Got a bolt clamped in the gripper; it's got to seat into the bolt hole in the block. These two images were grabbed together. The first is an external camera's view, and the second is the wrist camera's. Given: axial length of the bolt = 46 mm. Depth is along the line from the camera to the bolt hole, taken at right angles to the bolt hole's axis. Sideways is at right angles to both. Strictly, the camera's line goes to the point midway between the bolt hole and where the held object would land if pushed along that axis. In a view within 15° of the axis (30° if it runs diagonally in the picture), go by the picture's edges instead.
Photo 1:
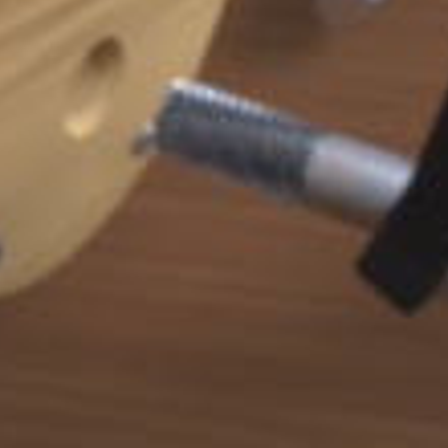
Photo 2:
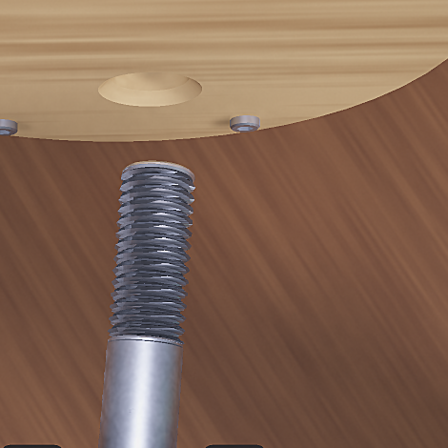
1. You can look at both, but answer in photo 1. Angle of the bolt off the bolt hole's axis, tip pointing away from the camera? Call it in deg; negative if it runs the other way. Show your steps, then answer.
Tip at (172, 116)
30 mm back along its center line: (377, 192)
If it were straight, that would be at (383, 213)
The difference has a component of 11.1 px closer to the camera
At about 2.81 px/mm, that's 11.1 / 2.81 = 4.0 mm
Its back end leans asin(4.0 / 30) = 8° that way, so its tip points farther from the camera
Answer: +8

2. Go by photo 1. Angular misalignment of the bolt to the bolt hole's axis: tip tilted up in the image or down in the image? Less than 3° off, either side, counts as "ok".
Down

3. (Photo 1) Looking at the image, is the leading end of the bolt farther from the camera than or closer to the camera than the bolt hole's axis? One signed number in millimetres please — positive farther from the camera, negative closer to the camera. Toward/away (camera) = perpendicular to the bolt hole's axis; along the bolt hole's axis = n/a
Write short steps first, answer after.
Photo 1: tip at (172, 116), bolt hole at (94, 86)
Photo 2: tip at (158, 173), bolt hole at (150, 90)
Let g be the gap along the axis, d the offset away from photo 1's camera, and s the offset downward in photo 1
s ≈ -0.8 mm
In photo 1 it looks 10.5 mm out along the axis: 0.91 g + 0.42 d = 10.5
In photo 2 it looks 1.1 mm across the axis (right is positive): 0.84 d - 0.54 s = 1.1
Solving: g = 11.2 mm, d = 0.8 mm
Answer: +0.8

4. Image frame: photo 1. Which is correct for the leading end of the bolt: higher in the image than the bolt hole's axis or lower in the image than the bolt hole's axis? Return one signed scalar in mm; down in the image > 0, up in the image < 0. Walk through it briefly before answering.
Tip at (172, 116), bolt hole at (94, 86)
Gap along the axis ≈ 11.2 mm
Pushed straight in, it lands at (99, 82)
Its miss has a component of 6.0 px up in the image
Scale that way ≈ 7.75 px/mm
Offset = 6.0 / 7.75 = 0.8 mm
Answer: -0.8
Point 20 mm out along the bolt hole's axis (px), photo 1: (227, 148)
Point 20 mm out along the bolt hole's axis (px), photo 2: (150, 239)
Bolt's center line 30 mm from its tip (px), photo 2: (141, 401)
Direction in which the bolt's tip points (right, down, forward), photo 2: [0.08, -0.98, 0.18]
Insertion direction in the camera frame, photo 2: [0.00, -1.00, 0.06]
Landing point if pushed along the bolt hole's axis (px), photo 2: (158, 89)

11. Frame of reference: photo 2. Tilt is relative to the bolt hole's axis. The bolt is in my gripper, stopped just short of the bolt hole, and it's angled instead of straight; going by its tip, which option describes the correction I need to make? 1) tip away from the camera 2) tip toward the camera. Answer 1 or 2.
2

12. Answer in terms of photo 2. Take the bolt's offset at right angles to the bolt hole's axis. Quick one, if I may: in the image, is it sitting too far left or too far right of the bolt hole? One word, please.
right
